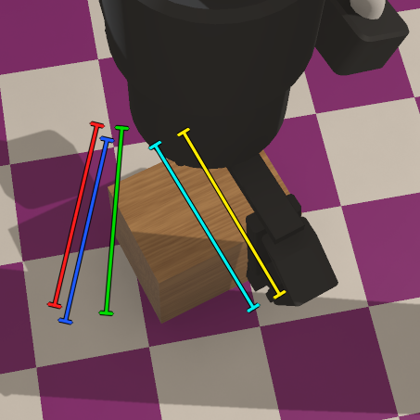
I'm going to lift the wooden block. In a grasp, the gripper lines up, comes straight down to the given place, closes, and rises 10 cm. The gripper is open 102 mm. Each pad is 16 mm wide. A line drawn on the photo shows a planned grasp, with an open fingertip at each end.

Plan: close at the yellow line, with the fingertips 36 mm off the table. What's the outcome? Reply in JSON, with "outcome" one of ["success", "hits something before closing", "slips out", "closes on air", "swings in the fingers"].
{"outcome": "success"}
